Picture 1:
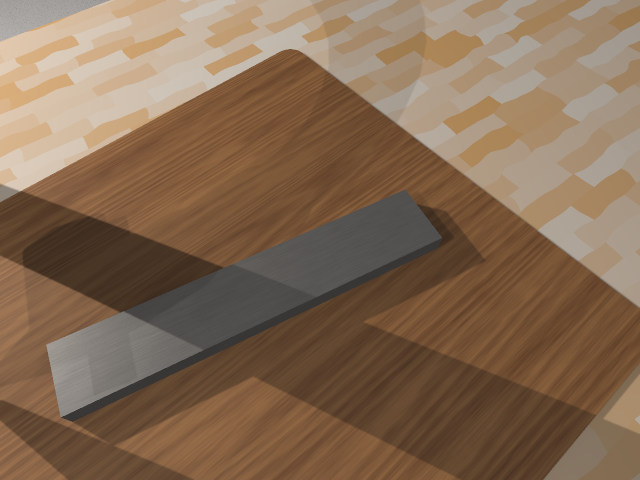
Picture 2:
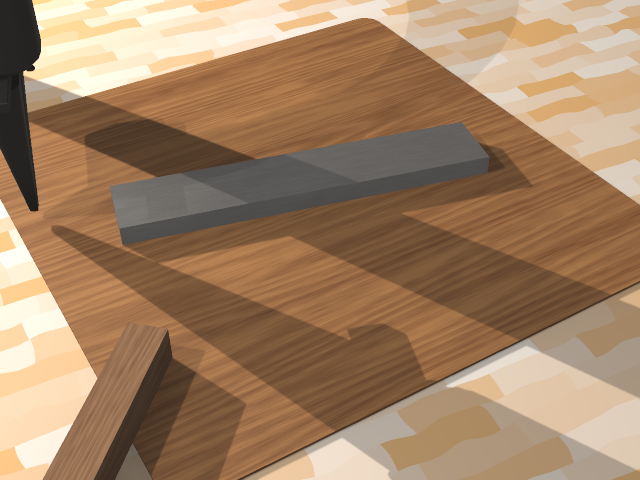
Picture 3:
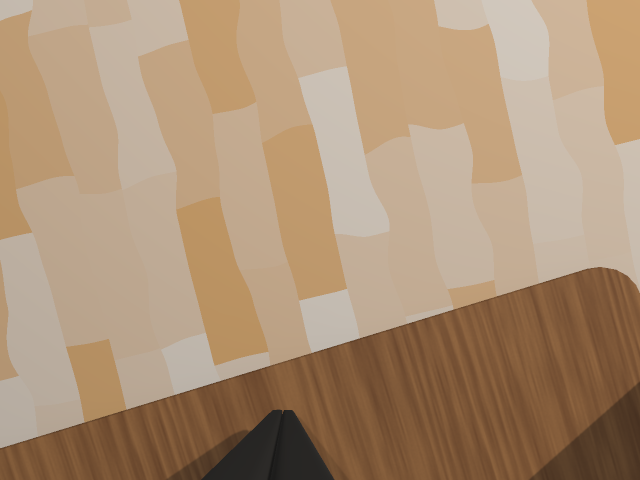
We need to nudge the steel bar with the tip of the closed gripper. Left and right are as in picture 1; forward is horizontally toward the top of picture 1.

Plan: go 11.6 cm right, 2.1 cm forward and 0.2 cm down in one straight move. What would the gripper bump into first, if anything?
The steel bar
